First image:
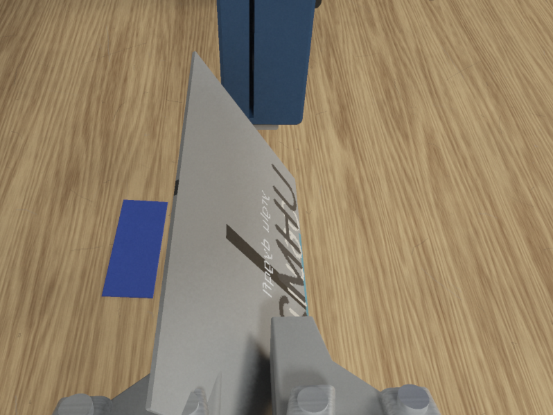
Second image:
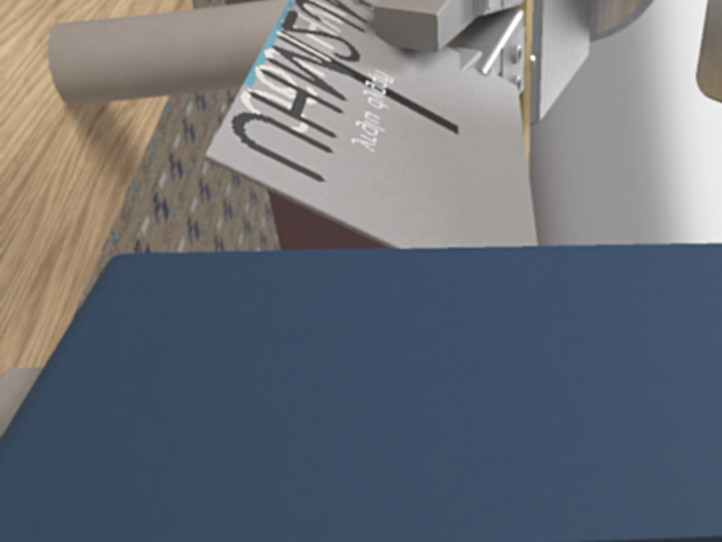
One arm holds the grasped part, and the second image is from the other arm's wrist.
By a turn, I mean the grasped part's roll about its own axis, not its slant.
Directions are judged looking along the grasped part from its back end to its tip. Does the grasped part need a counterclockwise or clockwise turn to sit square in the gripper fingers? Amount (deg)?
Clockwise, 32°

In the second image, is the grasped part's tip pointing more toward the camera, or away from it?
Toward

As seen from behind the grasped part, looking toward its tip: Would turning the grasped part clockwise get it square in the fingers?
Yes
